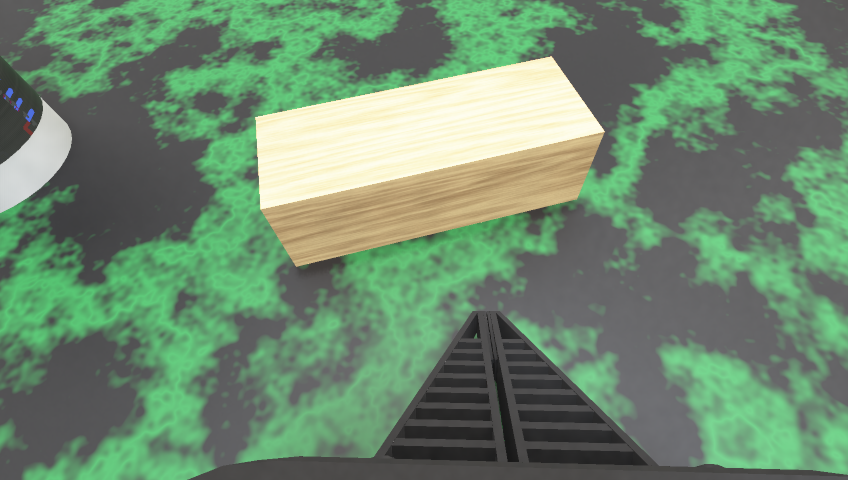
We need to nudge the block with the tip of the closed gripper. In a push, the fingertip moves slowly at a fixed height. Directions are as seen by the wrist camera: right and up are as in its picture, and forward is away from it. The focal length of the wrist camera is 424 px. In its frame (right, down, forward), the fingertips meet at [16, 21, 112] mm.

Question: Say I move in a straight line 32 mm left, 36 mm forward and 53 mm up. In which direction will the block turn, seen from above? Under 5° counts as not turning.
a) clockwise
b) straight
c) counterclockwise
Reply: a
